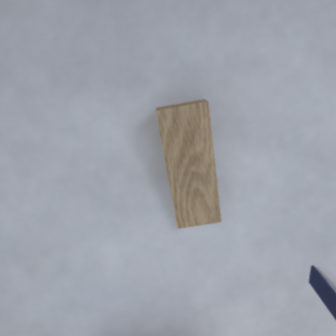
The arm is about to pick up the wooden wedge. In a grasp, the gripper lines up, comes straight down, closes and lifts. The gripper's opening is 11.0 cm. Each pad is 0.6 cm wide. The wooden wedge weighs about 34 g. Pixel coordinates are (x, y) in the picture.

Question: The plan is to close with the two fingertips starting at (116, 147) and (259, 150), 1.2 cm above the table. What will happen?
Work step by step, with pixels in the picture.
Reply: Way in: clear.
The fingers overlap it by 0.8 cm from their tips.
Width at the pads: 3.8 cm
Once gripped, the pads press on it about 10° from head-on.
Weight: about 34 g
Center of mass: (188, 153), 0.4 cm horizontally from the middle of where it's gripped
The pads can hold that.
Answer: It's held firmly, and lifts cleanly.
